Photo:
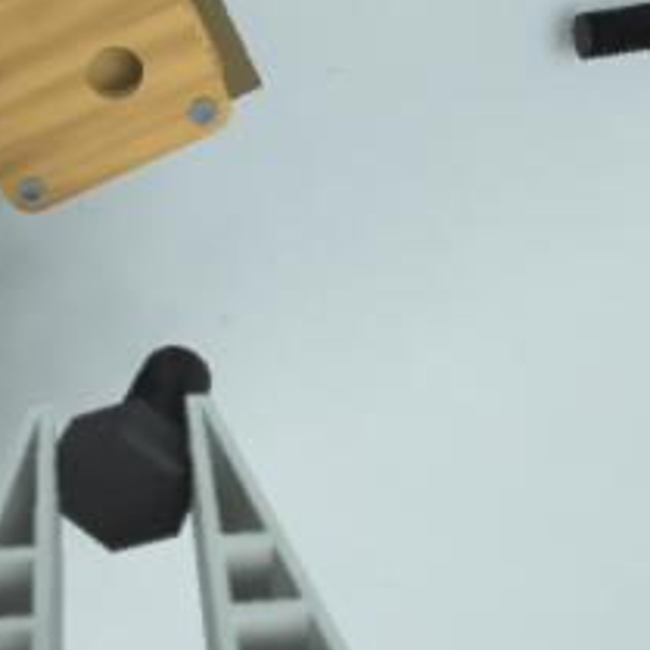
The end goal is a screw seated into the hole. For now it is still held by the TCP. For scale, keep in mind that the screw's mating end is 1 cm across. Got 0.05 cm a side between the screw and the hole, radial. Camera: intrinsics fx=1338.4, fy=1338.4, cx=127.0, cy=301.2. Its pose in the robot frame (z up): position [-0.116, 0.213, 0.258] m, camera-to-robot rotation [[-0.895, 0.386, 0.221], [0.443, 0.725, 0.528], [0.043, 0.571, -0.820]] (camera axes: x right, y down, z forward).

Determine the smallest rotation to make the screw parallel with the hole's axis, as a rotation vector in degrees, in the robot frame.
[-18, -11, 0]
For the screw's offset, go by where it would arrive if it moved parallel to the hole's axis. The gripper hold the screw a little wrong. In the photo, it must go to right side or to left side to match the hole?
Left side
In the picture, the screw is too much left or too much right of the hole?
Too much right
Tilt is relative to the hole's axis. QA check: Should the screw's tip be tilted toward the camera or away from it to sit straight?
The tip should be tilted 13° toward the camera.
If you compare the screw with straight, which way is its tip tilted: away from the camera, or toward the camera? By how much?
Away from the camera, 13 degrees
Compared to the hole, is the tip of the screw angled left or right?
Right.
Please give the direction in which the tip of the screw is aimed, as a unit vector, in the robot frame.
[-0.19, 0.30, -0.93]
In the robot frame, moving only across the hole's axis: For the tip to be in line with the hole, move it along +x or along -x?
+x
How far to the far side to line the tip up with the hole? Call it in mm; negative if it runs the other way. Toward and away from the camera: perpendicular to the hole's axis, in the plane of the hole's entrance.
-3.2
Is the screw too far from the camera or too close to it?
Too far from the camera, by 3.2 mm.
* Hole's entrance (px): [115, 73]
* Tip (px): [177, 376]
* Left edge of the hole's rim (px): [86, 76]
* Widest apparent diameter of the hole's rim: 57 px
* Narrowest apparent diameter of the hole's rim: 52 px
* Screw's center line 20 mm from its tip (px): [139, 447]
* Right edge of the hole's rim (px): [143, 70]
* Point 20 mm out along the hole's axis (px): [119, 121]
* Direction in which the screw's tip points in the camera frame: [0.27, -0.39, 0.88]
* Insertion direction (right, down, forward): [-0.04, -0.57, 0.82]
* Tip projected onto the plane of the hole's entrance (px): [142, 85]
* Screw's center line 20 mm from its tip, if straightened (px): [189, 476]
